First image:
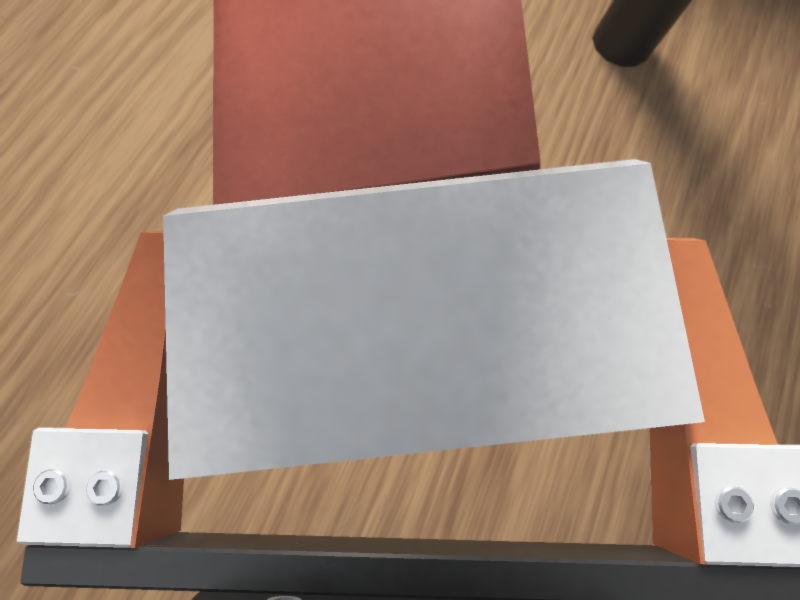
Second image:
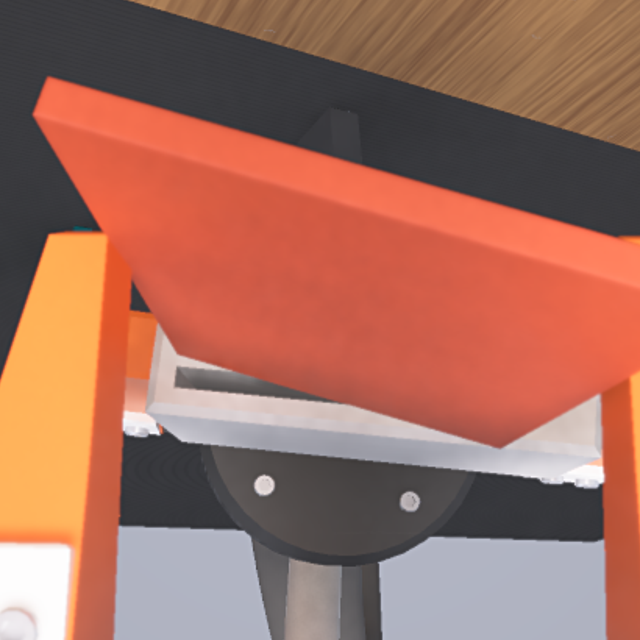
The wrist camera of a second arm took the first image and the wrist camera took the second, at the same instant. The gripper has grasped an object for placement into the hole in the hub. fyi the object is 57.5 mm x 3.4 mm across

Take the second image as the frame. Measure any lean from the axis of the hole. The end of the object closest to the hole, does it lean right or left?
It leans left.
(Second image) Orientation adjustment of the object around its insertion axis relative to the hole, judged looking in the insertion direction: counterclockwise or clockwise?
counterclockwise
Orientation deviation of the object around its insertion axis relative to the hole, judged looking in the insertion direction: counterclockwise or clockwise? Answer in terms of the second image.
clockwise
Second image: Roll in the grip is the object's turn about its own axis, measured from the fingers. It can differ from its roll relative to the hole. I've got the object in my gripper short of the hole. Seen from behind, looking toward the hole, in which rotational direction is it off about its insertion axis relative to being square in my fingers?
Clockwise
